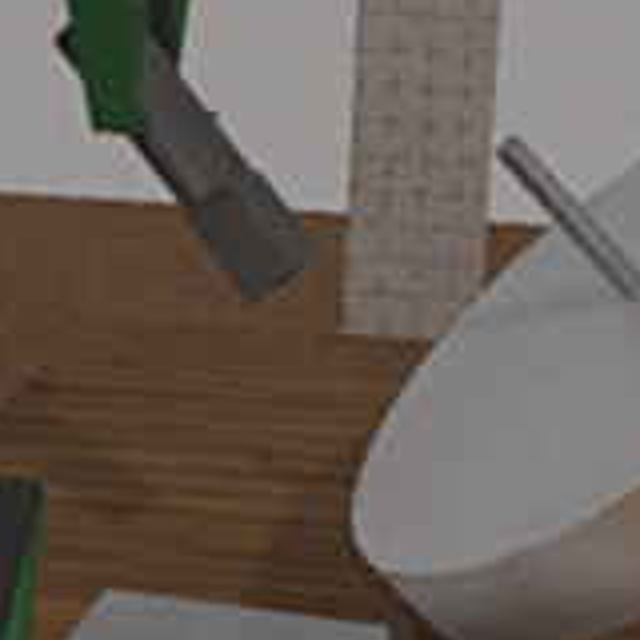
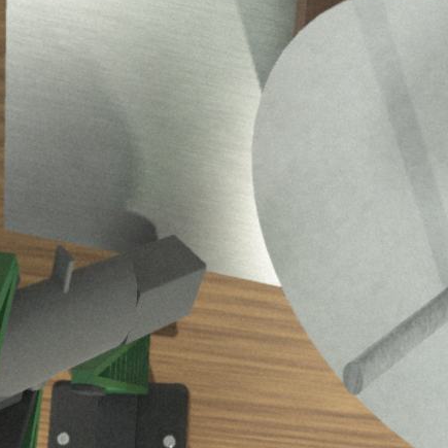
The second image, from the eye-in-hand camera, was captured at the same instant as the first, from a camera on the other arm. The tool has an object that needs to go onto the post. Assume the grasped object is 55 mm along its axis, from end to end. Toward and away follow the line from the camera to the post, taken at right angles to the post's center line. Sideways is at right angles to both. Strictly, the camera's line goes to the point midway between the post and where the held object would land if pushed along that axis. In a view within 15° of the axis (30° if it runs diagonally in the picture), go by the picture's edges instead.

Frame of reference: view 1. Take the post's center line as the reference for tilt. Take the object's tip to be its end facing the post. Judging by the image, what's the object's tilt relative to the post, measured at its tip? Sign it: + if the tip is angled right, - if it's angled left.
-4.8°
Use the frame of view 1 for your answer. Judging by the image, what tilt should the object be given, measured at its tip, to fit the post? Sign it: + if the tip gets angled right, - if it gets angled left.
4.8°
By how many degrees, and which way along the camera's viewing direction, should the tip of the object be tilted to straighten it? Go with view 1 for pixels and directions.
13.3° away from the camera
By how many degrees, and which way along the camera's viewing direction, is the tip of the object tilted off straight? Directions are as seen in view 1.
13.3° toward the camera
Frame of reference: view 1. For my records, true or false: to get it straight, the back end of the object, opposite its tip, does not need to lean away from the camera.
True
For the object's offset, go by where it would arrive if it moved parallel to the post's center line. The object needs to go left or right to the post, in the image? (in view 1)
Right
